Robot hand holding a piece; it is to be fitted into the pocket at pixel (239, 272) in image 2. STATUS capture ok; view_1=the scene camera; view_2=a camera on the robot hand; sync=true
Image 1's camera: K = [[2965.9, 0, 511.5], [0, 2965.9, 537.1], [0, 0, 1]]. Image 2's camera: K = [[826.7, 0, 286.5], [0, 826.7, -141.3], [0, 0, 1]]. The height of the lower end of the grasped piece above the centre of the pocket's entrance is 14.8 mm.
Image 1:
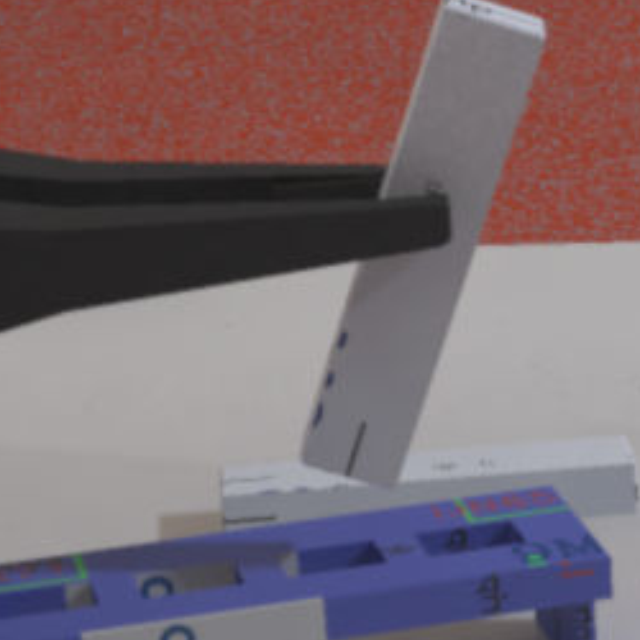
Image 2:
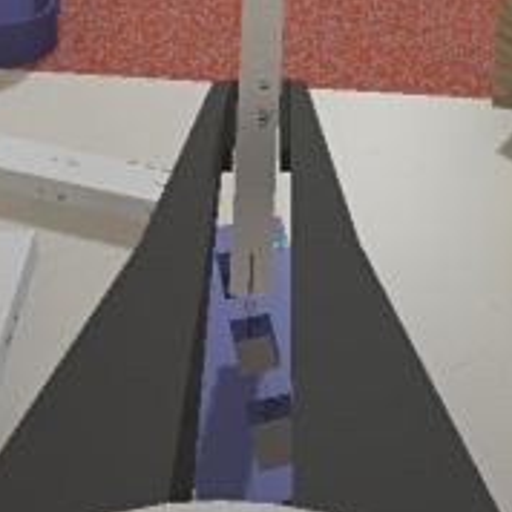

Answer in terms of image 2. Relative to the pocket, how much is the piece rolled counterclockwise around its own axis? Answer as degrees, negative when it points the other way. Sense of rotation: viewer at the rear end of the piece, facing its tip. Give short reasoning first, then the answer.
Across its tip, its midline runs from (233, 281) to (269, 282)
Matched to the pocket, that would run from (233, 283) to (268, 281)
So it's rolled about 13° clockwise
Answer: -13
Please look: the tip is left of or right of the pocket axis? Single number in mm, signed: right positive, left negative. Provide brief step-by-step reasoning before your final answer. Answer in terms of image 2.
Tip at (251, 282), pocket at (239, 272)
Gap along the axis ≈ 14.8 mm
Pushed straight in, it lands at (252, 330)
Its miss has a component of 11.4 px right
Scale that way ≈ 3.93 px/mm
Offset = 11.4 / 3.93 = 2.9 mm
Answer: 2.9
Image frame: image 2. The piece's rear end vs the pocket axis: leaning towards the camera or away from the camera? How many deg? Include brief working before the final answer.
If it were straight, the piece would be seen about 46° from end-on
It's seen about 66° from end-on
Its rear end leans 66 - 46 = 20° away from the camera, so its tip points towards the camera
Answer: Away, 20 degrees
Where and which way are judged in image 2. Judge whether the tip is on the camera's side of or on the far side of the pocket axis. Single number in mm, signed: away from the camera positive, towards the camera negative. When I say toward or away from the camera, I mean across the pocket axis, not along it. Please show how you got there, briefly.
Image 2: tip at (251, 282), pocket at (239, 272)
Image 1: tip at (347, 466), pocket at (470, 538)
Let g be the gap along the axis, d the offset away from image 2's camera, and s the offset to the right in image 2
s ≈ 2.9 mm
In image 2 it looks -2.2 mm out along the axis: 0.72 g + 0.69 d - 0.01 s = -2.2
In image 1 it looks -18.3 mm across the axis (right is positive): 1.0 d + 0.07 s = -18.3
Solving: g = 14.7 mm, d = -18.5 mm
Answer: -18.5
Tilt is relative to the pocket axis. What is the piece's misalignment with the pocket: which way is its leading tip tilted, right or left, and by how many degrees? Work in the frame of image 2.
Left, 4 degrees
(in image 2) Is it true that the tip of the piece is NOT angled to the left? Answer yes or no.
no
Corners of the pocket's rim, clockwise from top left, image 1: (414, 534), (510, 520), (527, 542), (429, 556)
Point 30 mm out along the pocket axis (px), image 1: (459, 357)
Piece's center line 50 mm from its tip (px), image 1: (444, 169)
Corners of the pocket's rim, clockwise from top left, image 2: (215, 253), (252, 247), (264, 292), (224, 299)
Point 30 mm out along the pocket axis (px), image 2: (236, 177)
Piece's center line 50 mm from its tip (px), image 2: (260, 70)
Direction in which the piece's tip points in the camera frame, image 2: [-0.04, 1.00, -0.06]
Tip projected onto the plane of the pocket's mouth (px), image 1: (354, 554)
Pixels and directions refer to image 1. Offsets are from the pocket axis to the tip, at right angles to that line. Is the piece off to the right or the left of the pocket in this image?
The left
